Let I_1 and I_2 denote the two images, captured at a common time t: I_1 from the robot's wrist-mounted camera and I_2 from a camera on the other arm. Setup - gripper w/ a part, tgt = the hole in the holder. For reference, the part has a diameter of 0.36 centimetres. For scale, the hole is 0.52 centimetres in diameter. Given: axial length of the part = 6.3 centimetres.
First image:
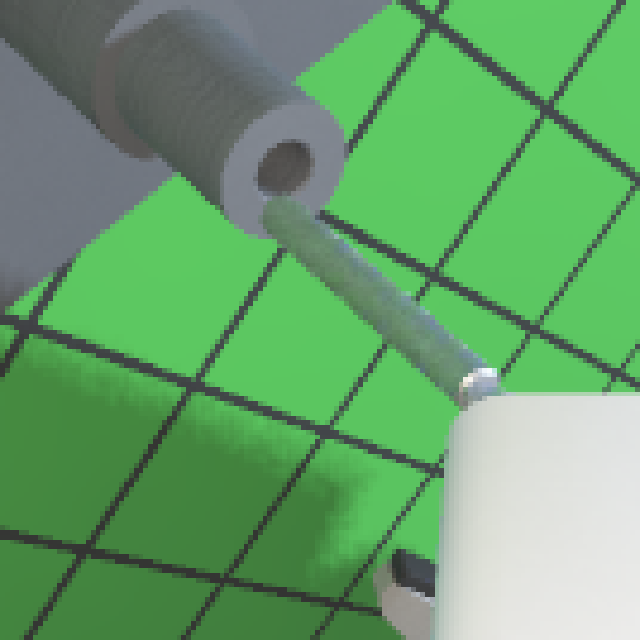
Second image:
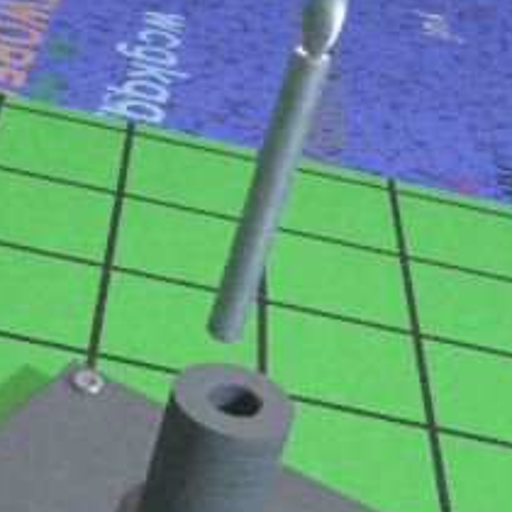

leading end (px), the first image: [278, 213]
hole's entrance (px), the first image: [285, 171]
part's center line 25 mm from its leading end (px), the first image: [453, 367]
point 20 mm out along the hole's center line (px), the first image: [431, 300]
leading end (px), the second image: [222, 335]
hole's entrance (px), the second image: [233, 398]
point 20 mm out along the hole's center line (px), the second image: [289, 220]
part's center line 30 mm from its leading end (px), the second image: [317, 36]
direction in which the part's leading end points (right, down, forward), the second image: [-0.23, 0.86, 0.46]
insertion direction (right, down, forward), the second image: [-0.19, 0.81, 0.55]
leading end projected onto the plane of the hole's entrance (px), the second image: [210, 375]
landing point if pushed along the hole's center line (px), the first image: [245, 183]

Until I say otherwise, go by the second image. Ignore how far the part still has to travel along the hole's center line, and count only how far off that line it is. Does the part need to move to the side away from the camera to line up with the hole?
No

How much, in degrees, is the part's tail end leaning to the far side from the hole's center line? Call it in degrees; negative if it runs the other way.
+7

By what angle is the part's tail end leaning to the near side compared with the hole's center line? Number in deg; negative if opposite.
-7

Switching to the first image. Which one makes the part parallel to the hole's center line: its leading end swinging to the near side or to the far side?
near side
